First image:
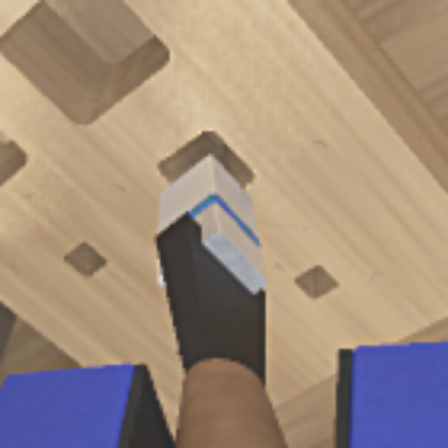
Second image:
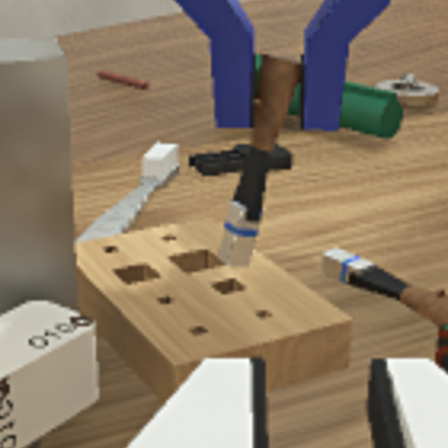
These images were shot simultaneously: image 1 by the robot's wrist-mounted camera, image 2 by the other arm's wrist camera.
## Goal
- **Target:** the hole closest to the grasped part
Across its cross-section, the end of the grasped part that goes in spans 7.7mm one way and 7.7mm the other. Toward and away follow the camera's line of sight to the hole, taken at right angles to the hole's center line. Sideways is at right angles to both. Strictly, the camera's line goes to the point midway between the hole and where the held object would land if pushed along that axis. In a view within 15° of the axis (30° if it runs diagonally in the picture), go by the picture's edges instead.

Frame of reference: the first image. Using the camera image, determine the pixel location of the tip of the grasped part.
(205, 197)

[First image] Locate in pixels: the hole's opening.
(206, 173)

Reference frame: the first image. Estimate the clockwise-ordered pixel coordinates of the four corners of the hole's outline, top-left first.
(153, 168), (209, 128), (258, 178), (203, 215)

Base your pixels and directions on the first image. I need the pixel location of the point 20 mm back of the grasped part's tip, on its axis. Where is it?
(214, 292)

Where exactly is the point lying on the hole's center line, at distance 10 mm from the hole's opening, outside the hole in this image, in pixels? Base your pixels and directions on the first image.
(192, 225)

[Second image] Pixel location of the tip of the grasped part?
(233, 262)

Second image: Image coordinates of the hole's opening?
(228, 286)

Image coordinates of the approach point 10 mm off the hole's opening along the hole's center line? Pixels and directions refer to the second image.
(228, 255)

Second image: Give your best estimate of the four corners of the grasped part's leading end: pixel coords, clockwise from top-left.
(216, 257), (238, 258), (250, 267), (227, 266)

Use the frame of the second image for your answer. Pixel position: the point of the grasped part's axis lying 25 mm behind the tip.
(252, 182)

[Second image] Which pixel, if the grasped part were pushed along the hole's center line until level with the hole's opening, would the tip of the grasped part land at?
(232, 284)

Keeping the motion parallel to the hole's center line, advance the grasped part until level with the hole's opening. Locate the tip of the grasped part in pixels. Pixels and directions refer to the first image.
(214, 161)

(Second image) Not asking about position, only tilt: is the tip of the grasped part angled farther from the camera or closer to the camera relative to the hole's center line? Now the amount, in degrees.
7° closer

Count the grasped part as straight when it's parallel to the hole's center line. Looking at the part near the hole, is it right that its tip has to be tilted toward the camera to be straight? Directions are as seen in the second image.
No

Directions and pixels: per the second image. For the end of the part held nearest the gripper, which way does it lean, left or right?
right

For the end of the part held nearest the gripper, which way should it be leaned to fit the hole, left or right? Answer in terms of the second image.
left

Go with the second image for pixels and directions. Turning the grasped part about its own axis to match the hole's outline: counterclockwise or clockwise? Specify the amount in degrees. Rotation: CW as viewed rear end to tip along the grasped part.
2° counterclockwise

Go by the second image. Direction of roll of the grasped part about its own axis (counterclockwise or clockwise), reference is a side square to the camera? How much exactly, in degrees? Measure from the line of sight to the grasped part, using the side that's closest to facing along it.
Hard to tell from this view: somewhere between 14° clockwise and 44° counterclockwise. I'd look again from closer, or from another side.

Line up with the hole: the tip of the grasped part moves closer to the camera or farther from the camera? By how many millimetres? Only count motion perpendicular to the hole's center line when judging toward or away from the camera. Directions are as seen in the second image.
1.5 mm closer

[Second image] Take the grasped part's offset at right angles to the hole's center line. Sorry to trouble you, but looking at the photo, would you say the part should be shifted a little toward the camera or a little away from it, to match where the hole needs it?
toward

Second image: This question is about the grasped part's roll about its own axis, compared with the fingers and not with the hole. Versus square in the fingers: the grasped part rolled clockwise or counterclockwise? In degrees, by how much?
30° counterclockwise
